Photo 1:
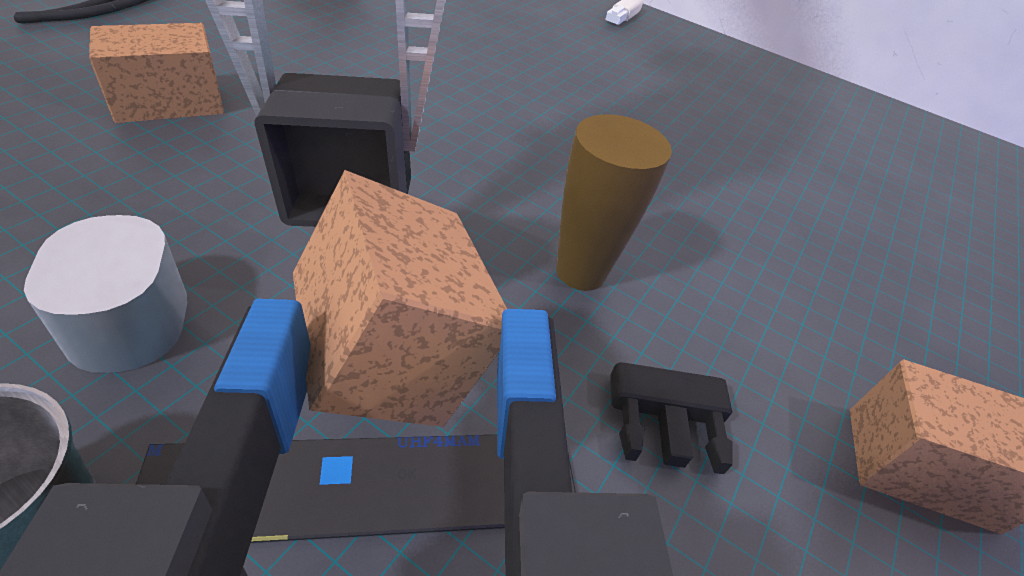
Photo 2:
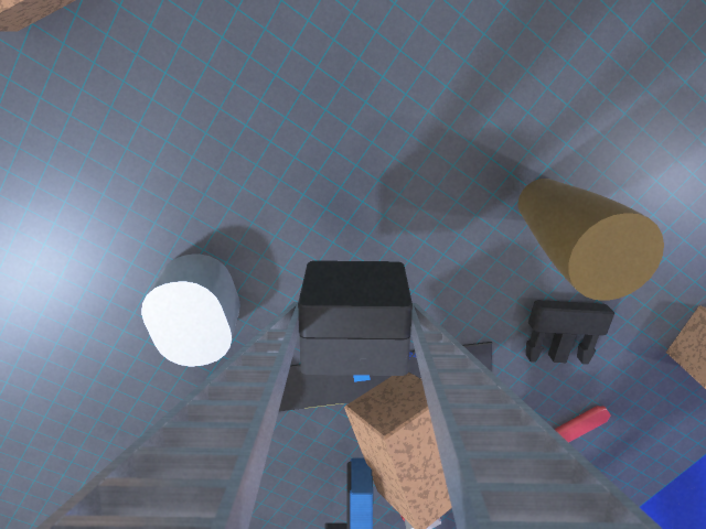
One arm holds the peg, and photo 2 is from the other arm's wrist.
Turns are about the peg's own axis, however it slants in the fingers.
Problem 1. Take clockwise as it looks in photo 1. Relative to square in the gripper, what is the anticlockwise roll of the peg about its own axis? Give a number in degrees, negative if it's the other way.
-30

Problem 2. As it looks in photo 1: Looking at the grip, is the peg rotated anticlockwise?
No

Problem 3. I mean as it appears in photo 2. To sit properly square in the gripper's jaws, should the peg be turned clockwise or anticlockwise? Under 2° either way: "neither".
Clockwise
